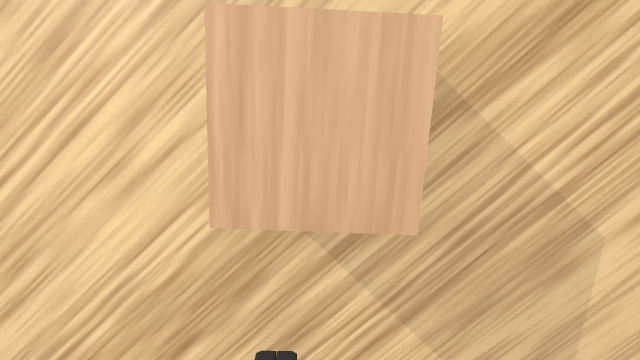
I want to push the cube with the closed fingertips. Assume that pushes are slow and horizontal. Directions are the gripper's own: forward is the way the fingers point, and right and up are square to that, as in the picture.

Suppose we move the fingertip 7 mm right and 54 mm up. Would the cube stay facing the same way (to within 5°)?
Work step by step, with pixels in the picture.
The push goes from (276, 356) to (307, 157).
In the picture, it goes mostly up.
The center of mass is at (317, 114). Projected to the push's height, it's at (316, 108).
The push's line passes through the center of mass.
Pushing up, through the center of mass, slides it with almost no turn.
Answer: Yes
